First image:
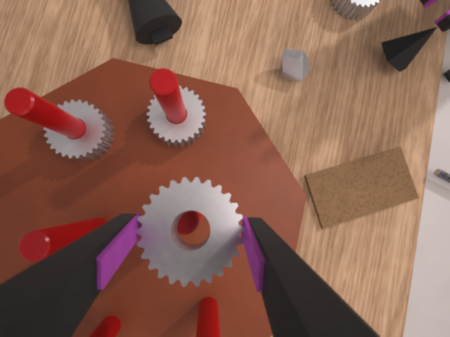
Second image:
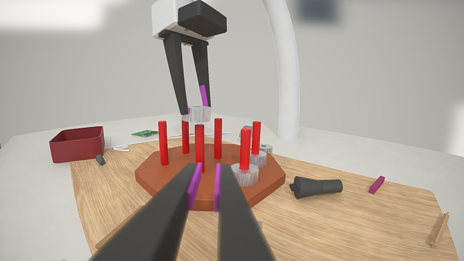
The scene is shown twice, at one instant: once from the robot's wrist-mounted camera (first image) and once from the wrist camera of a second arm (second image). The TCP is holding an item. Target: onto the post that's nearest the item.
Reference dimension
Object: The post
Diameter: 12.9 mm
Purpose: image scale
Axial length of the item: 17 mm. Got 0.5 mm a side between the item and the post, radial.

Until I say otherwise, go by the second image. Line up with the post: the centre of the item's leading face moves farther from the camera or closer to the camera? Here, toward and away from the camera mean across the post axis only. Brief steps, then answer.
Leading end at (196,119), post at (199,124)
Gap along the axis ≈ 6.7 mm
Pushed straight on, it lands at (196,124)
Its miss has a component of 0.3 px closer to the camera
Scale that way ≈ 0.14 px/mm
Offset = 0.3 / 0.14 = 2.1 mm
Answer: Farther

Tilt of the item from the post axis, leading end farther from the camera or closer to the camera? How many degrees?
Farther, 1°

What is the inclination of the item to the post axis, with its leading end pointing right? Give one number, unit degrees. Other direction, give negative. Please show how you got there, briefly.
Leading end at (196,119)
10 mm back along its center line: (196,112)
If it were straight, that would be at (196,112)
The difference has a component of 0.4 px right
At about 0.77 px/mm, that's 0.4 / 0.77 = 0.5 mm
Its rear end leans asin(0.5 / 10) = 3° that way, so its leading end points left
Answer: -3
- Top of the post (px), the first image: (184,220)
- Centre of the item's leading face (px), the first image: (194,227)
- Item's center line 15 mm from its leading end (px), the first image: (191,229)
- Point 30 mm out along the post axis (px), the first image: (175,228)
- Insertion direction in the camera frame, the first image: [-0.06, 0.10, 0.99]
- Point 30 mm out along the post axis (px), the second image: (199,101)
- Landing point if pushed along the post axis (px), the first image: (194,225)

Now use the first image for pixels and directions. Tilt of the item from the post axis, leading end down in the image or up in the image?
Down

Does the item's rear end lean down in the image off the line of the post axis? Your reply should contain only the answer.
No

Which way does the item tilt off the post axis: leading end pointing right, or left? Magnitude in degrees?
Right, 1°
